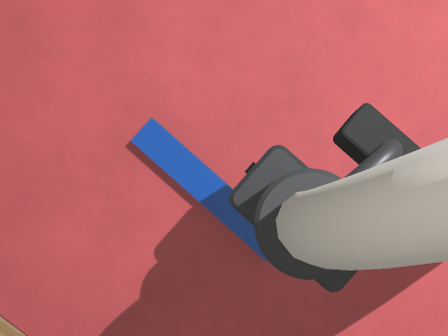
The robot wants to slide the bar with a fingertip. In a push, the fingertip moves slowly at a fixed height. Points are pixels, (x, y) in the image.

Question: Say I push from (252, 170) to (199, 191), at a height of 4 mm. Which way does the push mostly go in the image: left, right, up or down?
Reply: left

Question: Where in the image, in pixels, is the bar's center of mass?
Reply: (209, 189)

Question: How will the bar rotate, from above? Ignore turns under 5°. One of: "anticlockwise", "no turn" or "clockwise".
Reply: no turn
